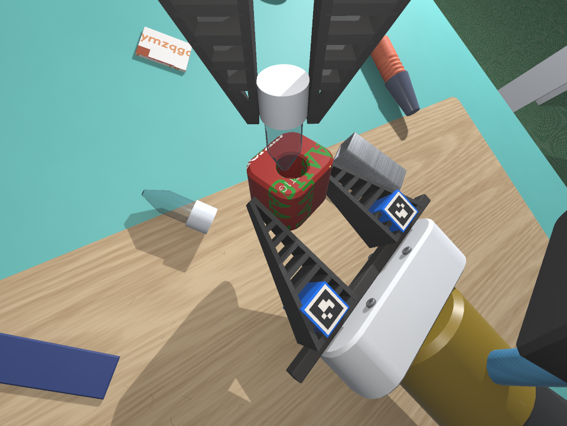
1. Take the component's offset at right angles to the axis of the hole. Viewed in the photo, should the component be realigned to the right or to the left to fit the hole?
Right

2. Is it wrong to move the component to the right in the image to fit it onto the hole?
No

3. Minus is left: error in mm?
-3.0 mm

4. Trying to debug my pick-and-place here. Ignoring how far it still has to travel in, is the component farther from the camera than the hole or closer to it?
Closer

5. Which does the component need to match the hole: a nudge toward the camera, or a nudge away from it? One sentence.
It needs a nudge away from the camera.

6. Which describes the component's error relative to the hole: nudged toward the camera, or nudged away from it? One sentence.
It's nudged toward the camera.
